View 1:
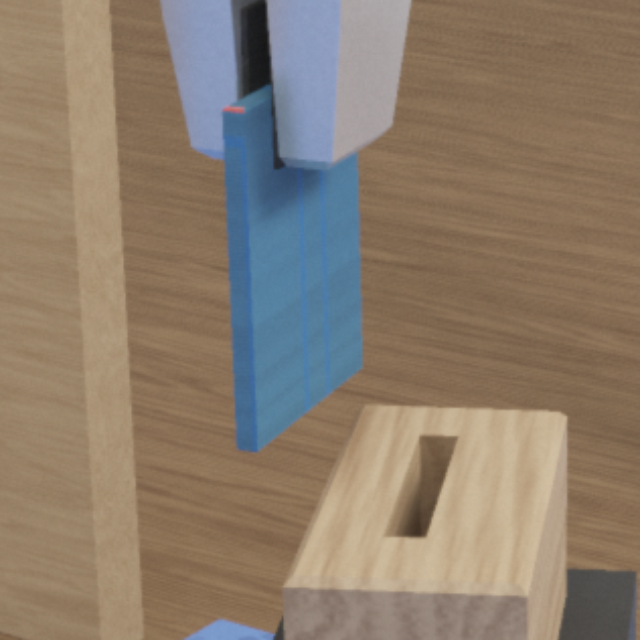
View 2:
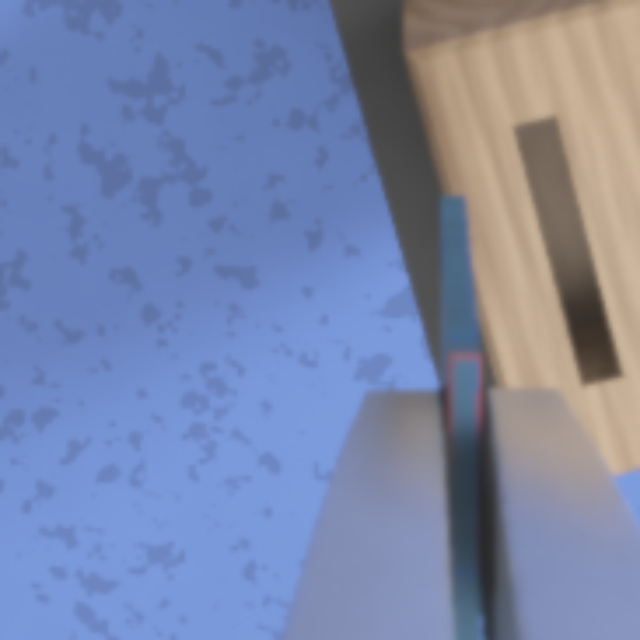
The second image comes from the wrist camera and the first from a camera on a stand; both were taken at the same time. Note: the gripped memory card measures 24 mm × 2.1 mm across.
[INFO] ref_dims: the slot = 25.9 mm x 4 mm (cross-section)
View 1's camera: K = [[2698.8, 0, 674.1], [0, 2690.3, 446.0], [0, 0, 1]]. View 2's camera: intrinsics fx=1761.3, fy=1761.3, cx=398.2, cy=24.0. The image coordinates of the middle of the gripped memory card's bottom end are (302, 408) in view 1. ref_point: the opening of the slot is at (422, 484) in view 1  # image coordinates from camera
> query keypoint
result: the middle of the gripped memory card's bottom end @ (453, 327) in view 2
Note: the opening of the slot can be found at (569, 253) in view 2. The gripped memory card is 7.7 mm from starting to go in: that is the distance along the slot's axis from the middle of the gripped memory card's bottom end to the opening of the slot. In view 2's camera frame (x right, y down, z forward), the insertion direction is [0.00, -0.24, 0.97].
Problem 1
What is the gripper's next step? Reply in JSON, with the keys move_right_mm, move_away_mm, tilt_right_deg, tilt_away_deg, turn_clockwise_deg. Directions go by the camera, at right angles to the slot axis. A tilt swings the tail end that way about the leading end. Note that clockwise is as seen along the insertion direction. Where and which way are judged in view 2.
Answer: {"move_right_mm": 11.1, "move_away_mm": -2.0, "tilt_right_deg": 0, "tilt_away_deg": 0, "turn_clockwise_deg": -15}
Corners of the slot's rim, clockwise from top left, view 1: (419, 434), (458, 436), (426, 538), (383, 536)
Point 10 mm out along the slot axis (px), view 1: (421, 386)
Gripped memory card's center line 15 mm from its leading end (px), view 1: (297, 257)
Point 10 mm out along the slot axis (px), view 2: (580, 297)
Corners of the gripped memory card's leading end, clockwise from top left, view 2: (440, 195), (465, 195), (465, 454), (441, 454)
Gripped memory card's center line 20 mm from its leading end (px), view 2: (460, 436)
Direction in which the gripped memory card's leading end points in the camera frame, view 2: [0.00, -0.24, 0.97]
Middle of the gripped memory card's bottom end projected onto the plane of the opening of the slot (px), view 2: (450, 293)
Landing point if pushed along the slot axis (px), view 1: (304, 483)
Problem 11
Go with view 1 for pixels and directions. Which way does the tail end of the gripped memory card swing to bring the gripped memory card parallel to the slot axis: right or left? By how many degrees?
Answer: 0°
